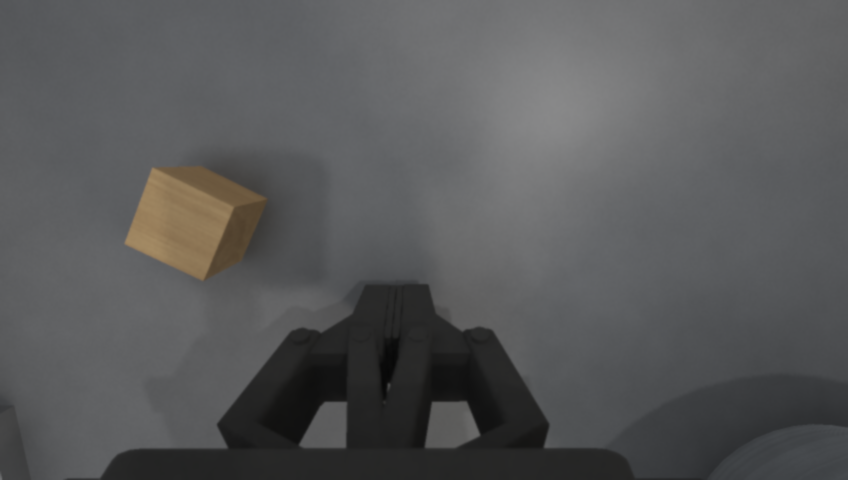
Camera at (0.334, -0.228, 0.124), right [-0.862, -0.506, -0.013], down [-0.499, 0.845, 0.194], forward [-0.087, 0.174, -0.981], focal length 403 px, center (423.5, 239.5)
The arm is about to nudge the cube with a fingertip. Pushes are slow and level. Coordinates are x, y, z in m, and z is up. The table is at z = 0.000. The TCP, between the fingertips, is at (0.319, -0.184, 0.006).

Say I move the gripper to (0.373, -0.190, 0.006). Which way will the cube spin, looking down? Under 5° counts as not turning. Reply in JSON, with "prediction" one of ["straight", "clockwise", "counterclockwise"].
{"prediction": "counterclockwise"}

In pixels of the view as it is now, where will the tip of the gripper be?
(247, 203)

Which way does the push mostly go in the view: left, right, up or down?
left

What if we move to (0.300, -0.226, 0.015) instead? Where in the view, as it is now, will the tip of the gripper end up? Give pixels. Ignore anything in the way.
(533, 229)

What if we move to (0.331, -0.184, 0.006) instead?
(363, 288)
